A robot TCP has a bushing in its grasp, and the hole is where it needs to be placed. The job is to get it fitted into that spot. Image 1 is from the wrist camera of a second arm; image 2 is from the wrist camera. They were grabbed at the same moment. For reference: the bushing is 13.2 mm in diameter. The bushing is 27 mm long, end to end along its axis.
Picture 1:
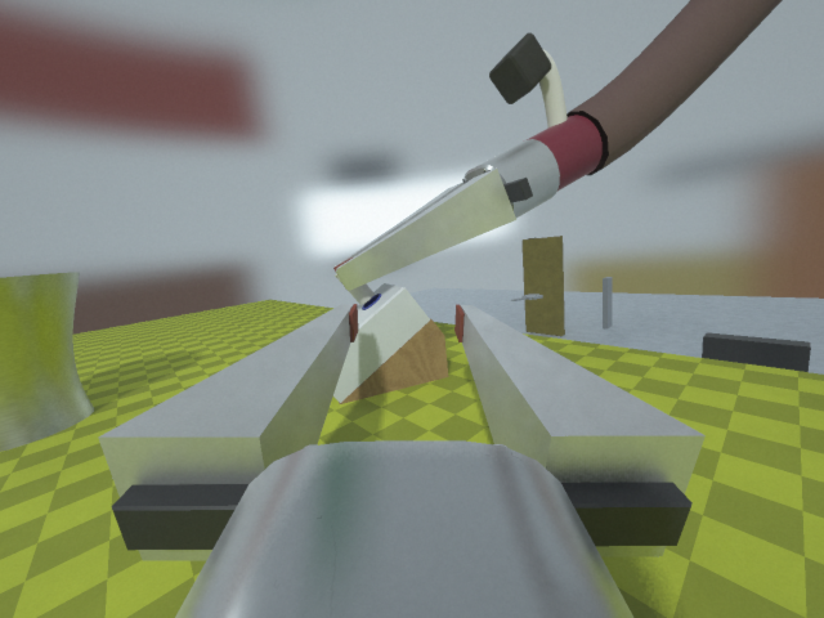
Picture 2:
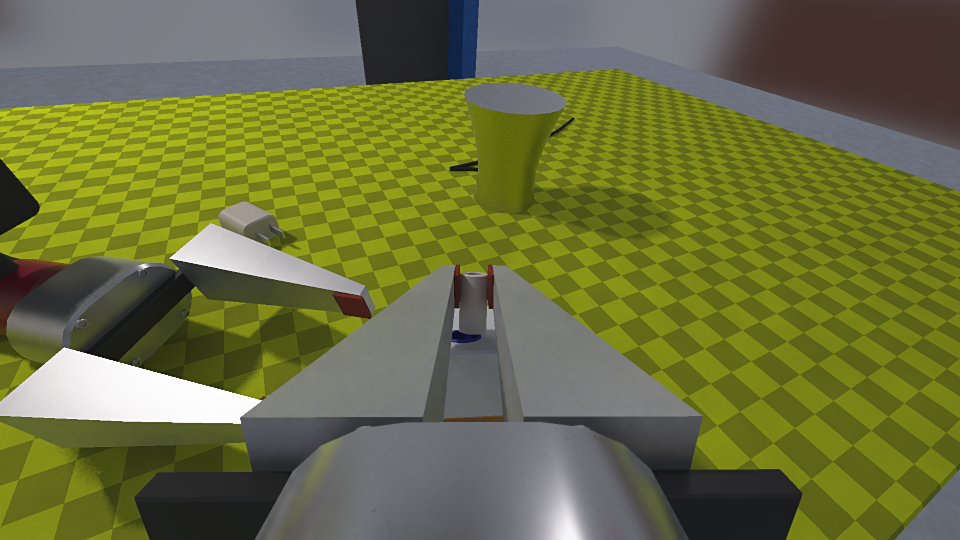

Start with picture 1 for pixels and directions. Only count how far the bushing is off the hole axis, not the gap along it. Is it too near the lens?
No
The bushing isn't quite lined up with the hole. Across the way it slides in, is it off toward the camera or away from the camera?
away
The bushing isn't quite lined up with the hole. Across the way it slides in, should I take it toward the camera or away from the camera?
toward
